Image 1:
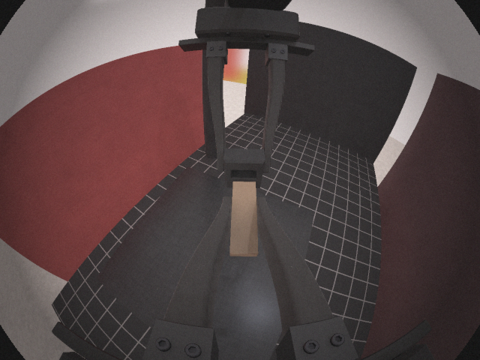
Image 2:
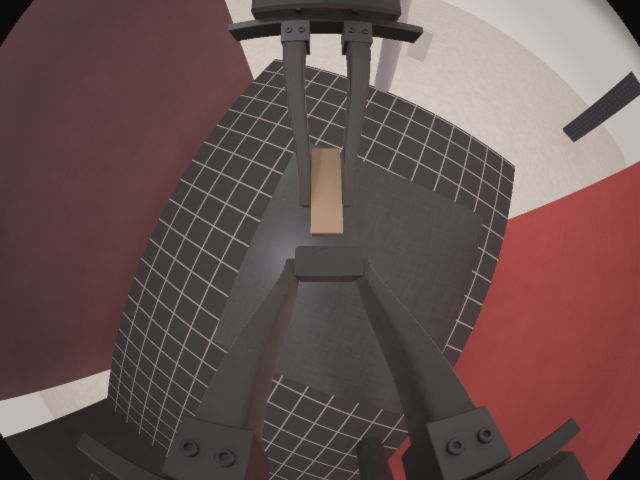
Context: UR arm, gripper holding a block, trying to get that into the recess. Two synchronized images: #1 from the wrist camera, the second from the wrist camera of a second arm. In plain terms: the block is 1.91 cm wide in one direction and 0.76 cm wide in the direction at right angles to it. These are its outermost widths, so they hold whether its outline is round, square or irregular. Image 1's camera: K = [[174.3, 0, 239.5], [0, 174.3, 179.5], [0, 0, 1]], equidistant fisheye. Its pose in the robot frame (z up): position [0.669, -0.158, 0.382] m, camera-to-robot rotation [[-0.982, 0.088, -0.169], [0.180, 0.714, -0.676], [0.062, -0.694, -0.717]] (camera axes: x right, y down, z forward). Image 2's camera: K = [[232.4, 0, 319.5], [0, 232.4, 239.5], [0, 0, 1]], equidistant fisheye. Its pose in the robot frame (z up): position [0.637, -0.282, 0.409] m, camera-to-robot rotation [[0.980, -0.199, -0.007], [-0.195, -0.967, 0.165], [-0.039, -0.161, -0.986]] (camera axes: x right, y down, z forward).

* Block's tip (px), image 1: (244, 184)
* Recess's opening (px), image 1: (244, 174)
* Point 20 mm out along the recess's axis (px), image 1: (244, 193)
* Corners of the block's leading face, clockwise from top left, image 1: (233, 181), (255, 181), (254, 187), (233, 186)
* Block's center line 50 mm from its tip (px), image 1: (243, 240)
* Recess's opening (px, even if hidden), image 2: (326, 252)
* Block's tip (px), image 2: (326, 234)
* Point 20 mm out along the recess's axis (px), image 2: (326, 220)
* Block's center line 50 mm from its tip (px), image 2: (326, 164)
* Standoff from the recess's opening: 10.5 mm
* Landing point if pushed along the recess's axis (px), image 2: (326, 252)
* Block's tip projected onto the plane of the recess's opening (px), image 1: (244, 174)
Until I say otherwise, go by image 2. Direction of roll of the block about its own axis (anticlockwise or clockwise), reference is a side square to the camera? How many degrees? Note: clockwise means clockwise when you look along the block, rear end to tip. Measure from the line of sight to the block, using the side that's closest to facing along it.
Anticlockwise, 2°
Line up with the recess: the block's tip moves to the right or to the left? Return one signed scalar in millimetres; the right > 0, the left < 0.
0.0
